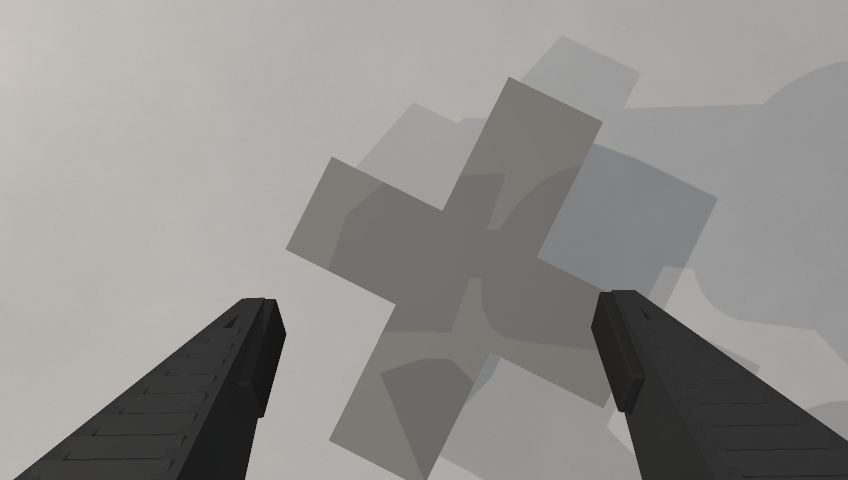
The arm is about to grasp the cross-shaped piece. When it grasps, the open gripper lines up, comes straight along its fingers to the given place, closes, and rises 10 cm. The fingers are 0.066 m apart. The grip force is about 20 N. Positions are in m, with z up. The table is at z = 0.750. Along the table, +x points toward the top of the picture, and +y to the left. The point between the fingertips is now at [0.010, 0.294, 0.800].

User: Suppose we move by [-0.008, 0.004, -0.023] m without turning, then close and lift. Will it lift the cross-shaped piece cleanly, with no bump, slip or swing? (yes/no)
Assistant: no
